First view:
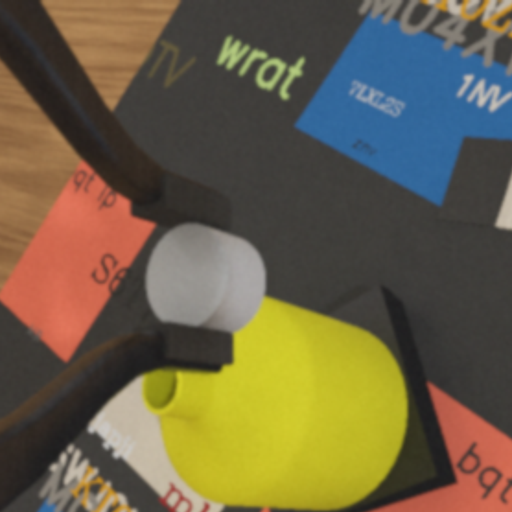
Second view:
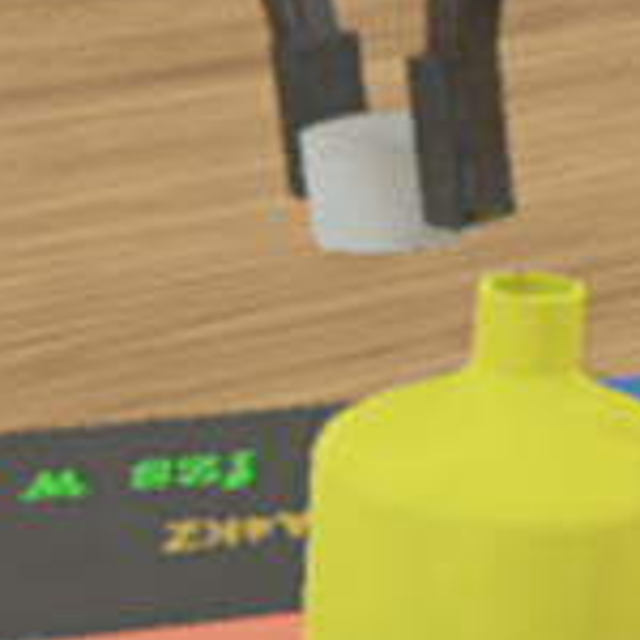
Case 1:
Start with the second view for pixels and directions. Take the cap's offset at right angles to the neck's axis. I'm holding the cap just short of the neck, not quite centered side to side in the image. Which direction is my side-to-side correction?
Rightward.

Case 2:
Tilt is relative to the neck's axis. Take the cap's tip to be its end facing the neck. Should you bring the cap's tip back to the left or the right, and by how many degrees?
The left, 9.9°

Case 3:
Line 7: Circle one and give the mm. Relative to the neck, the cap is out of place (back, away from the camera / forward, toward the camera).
Forward, toward the camera, 34.2 mm

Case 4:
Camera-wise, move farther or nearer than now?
Farther

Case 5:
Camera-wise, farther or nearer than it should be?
Nearer
